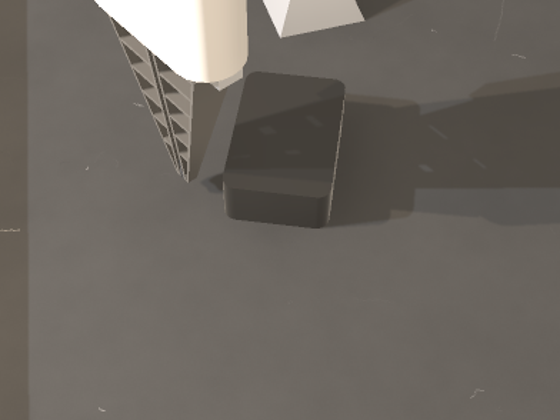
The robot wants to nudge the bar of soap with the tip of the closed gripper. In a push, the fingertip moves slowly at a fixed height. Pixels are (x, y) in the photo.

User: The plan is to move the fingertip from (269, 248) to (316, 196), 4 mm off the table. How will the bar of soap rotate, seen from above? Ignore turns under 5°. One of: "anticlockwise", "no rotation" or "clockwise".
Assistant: anticlockwise
